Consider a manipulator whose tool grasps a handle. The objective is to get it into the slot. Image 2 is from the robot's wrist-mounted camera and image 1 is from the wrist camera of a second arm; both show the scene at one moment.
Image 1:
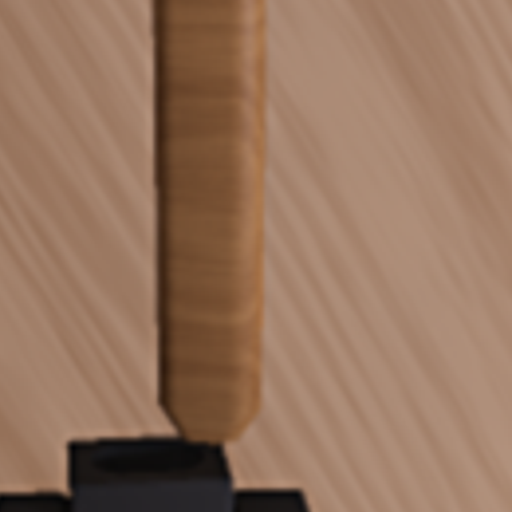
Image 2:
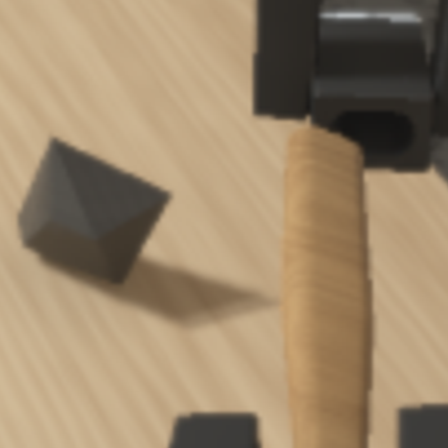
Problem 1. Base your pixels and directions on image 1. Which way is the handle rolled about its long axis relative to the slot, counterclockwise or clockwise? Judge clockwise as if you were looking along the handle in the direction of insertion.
Clockwise
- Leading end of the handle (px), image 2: (324, 142)

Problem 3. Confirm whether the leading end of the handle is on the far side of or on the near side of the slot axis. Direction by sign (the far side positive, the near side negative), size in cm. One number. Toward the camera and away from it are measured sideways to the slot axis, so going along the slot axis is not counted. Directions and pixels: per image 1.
0.16
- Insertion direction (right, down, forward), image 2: [-0.04, -0.54, 0.84]
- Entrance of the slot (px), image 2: (372, 133)
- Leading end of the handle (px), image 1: (209, 434)

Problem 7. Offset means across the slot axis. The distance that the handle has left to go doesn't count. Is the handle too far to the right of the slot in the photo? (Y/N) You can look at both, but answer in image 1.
Y

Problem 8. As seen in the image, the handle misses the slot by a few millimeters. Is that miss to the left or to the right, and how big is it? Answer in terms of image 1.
To the right, 7.7 mm
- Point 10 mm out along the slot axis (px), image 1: (146, 382)
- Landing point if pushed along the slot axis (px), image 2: (324, 136)
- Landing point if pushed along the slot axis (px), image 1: (209, 452)
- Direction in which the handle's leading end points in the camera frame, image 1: [0.01, 0.91, 0.41]
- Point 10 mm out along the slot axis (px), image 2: (374, 160)
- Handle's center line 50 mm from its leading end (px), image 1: (209, 28)
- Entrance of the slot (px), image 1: (147, 457)
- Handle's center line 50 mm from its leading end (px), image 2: (327, 299)
